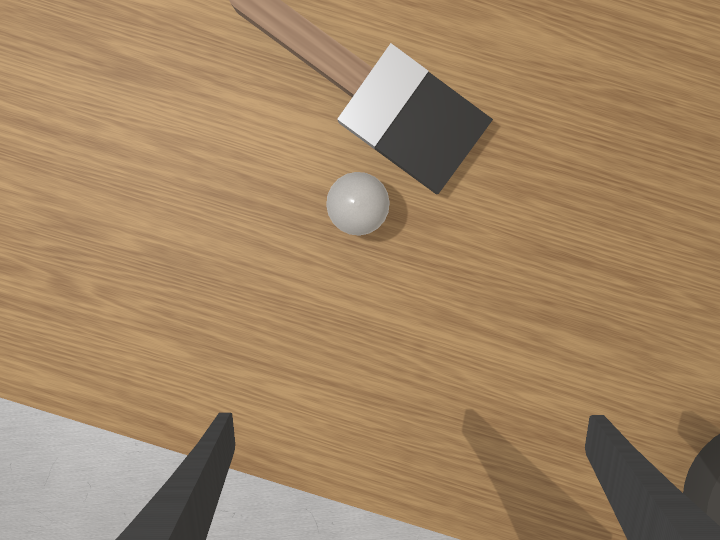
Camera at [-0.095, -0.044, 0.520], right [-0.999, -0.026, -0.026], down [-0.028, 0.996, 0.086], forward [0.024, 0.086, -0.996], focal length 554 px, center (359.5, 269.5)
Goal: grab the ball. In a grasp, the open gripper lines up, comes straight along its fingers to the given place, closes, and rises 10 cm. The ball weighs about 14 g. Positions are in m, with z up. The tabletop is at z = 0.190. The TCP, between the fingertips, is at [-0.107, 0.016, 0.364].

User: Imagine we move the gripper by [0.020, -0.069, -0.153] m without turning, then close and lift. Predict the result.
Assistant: It's held firmly, and lifts cleanly.

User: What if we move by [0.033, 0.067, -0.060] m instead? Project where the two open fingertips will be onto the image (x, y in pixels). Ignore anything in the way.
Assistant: [191, 530] and [439, 533]

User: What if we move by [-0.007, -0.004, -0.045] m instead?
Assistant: [284, 374] and [561, 376]
